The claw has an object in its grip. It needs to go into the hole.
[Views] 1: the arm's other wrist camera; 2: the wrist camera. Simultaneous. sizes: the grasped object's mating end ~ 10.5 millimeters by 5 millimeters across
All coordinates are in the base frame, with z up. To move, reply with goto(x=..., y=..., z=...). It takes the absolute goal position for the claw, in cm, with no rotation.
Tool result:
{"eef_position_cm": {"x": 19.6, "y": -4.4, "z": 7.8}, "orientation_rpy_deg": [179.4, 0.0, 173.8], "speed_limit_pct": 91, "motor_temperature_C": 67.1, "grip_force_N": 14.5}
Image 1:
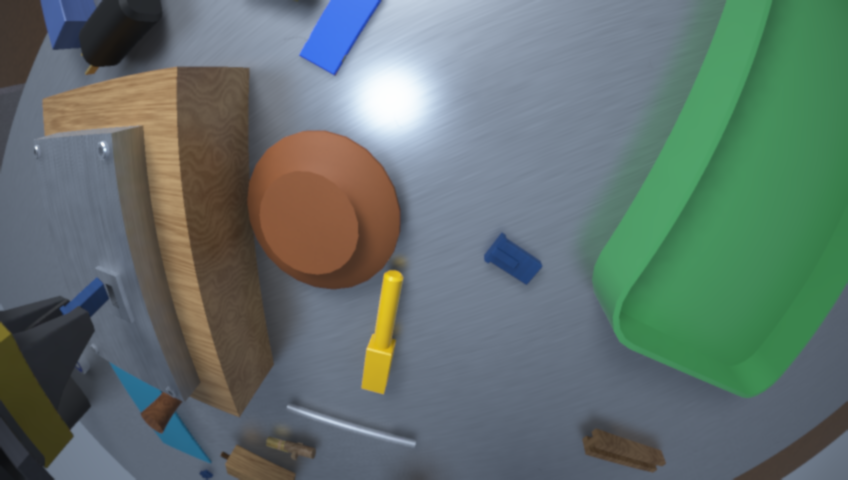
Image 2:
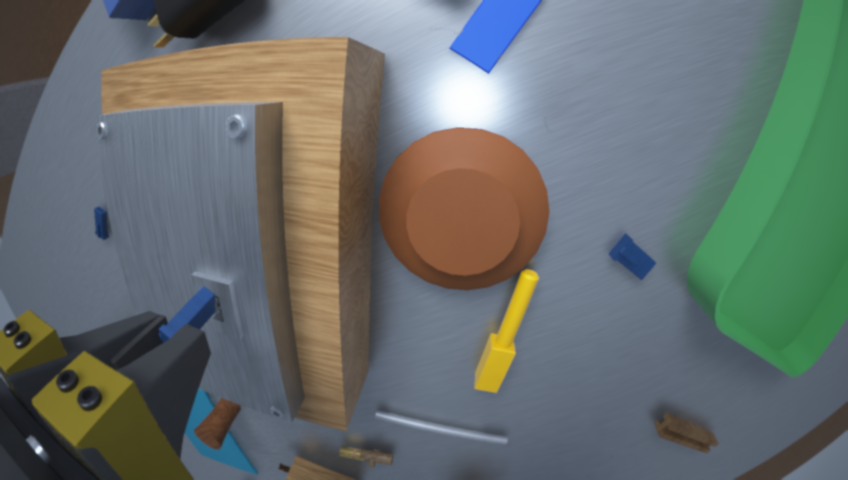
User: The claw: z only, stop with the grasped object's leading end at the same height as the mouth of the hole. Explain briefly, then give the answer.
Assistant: Now at {"x": 19.6, "y": -4.4, "z": 7.8}
Move by {"x": 0.0, "y": 0.0, "z": -0.4}
x: 19.6 + 0.0 = 19.6
y: -4.4 + 0.0 = -4.4
z: 7.8 - 0.4 = 7.4
=> goto(x=19.6, y=-4.4, z=7.4)

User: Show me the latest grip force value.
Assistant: 14.5 N
